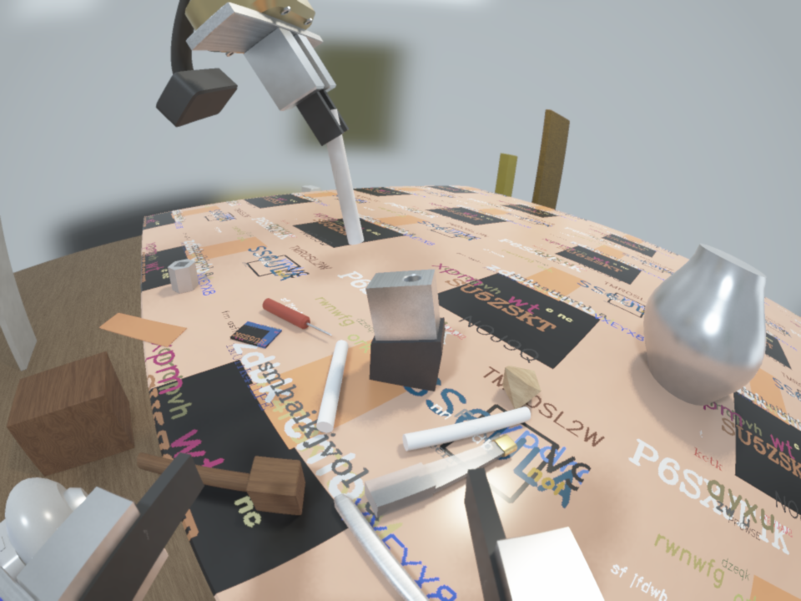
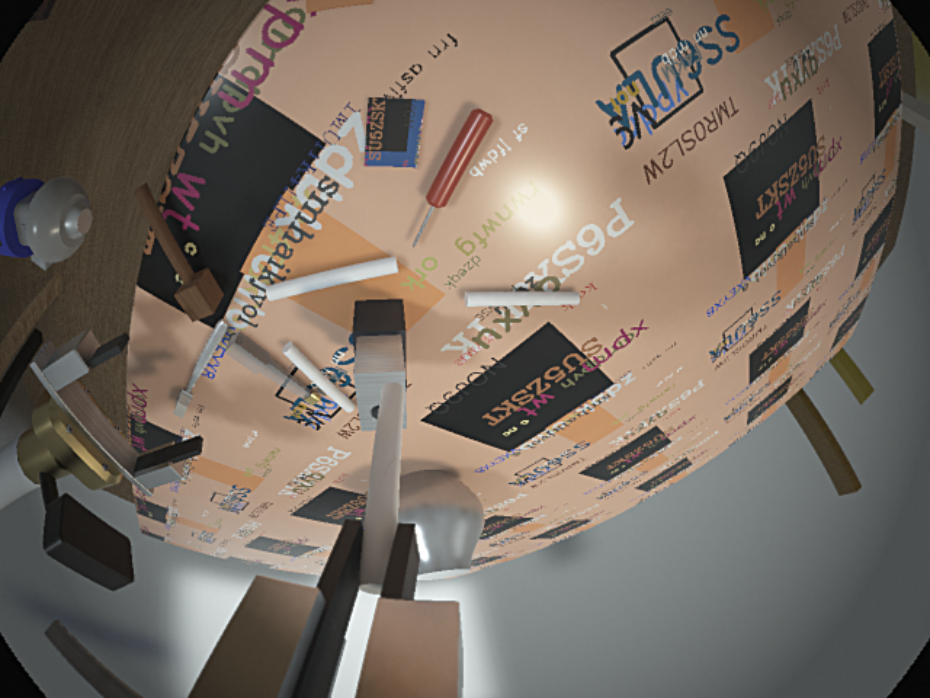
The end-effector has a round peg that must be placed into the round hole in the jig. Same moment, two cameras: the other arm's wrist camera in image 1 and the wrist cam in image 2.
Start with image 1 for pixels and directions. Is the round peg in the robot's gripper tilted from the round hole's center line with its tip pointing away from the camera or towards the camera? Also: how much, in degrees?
away, 7°

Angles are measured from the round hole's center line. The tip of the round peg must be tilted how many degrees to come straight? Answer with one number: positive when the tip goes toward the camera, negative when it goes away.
+7°

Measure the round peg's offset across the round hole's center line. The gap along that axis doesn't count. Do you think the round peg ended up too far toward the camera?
No

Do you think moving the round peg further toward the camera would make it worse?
No

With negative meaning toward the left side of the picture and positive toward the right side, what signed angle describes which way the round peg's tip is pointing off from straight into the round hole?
+2°

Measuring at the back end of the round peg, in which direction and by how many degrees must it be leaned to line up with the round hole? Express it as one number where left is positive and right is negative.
-2°

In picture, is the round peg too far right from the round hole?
No

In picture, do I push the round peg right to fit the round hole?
Yes
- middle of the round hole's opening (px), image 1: (412, 277)
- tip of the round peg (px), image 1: (356, 241)
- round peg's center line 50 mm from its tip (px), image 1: (337, 153)
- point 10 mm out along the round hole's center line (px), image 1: (410, 260)
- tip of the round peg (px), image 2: (393, 391)
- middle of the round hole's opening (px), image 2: (381, 413)
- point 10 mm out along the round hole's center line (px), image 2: (381, 428)
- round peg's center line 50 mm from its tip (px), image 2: (382, 508)
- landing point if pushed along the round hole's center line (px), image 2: (391, 359)
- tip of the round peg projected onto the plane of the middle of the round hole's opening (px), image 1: (362, 277)
